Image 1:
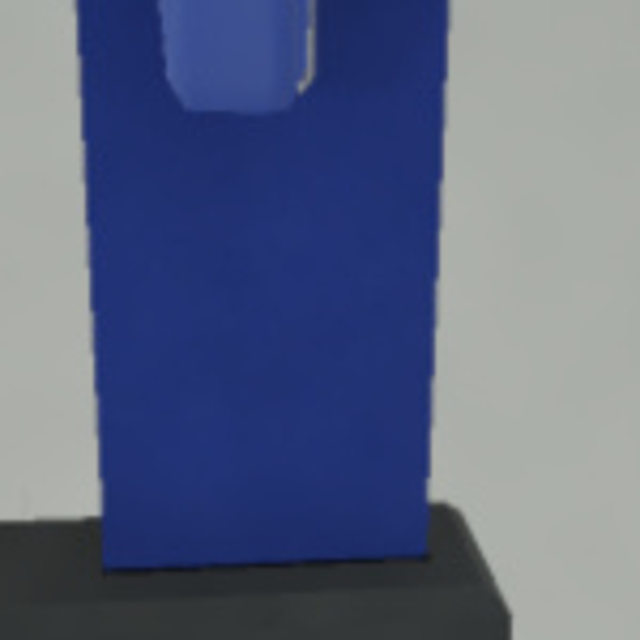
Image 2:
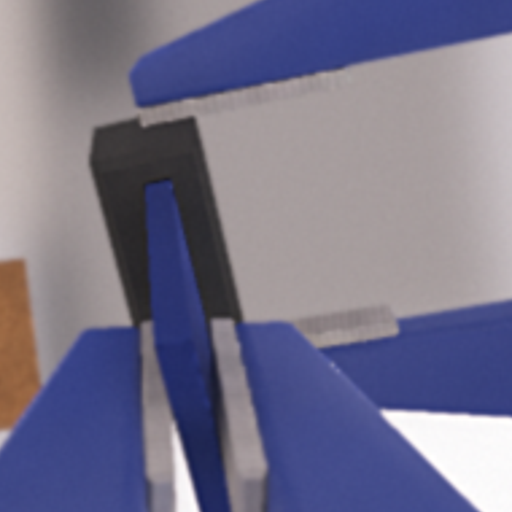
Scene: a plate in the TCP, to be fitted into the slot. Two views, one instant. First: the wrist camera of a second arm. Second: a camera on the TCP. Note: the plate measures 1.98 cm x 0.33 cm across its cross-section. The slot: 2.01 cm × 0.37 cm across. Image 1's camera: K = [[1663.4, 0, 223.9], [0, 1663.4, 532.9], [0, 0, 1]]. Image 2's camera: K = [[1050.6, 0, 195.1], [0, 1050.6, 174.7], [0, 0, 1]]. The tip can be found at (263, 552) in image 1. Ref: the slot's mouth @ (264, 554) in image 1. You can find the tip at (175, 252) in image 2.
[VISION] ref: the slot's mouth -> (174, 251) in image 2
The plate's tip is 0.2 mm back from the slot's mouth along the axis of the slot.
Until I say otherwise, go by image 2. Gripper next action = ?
It's lined up and straight, so guide it straight in.
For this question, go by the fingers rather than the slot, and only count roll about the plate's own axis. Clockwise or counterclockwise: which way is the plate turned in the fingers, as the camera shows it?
counterclockwise
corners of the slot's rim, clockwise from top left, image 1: (101, 548), (419, 533), (430, 559), (102, 575)
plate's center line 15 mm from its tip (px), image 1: (262, 320)
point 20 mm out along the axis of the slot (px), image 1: (263, 238)
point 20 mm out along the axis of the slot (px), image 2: (181, 311)
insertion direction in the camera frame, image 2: [-0.06, -0.27, 0.96]
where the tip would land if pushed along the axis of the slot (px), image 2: (175, 251)
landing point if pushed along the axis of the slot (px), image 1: (263, 554)
